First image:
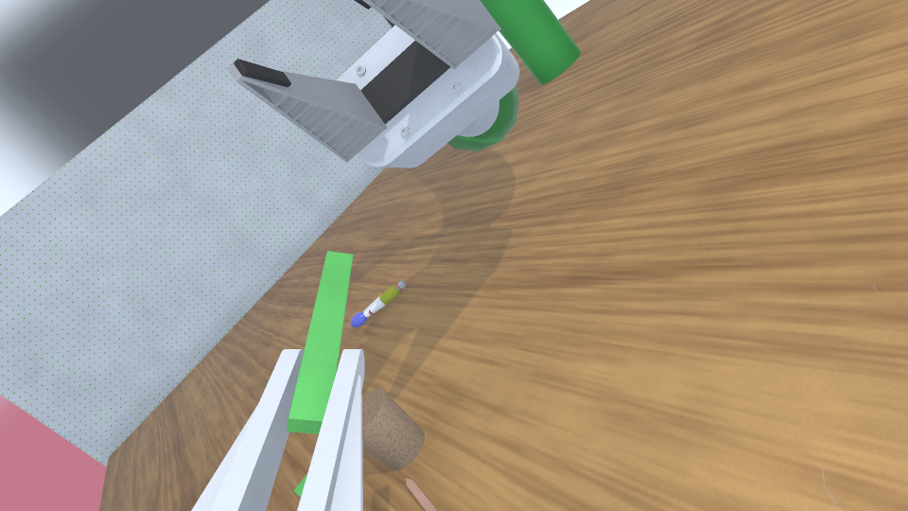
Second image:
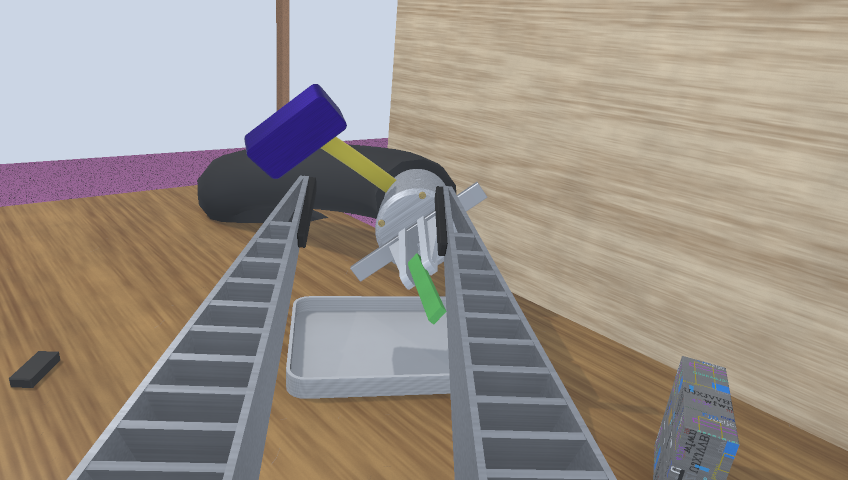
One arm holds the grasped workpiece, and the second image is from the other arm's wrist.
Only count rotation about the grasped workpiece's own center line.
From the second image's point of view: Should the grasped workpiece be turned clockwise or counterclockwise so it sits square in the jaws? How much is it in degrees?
12° clockwise
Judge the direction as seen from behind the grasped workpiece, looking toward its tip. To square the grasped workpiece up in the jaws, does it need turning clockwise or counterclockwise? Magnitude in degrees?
12° counterclockwise
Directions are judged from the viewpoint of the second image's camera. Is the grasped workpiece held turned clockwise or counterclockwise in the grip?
counterclockwise
